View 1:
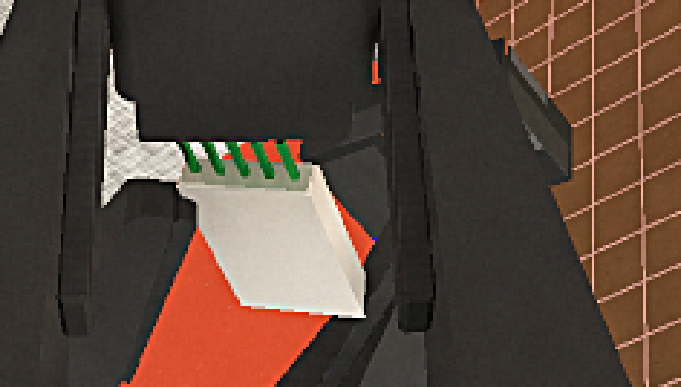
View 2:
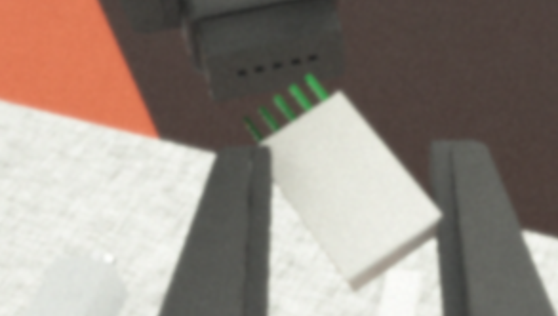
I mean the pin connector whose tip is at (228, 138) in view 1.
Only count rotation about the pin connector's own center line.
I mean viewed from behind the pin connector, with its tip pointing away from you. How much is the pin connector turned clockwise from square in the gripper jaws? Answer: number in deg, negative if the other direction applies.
-14.8
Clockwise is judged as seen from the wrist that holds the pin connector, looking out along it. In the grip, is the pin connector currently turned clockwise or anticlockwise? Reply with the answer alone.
Anticlockwise
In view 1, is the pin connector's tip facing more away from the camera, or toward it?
Toward
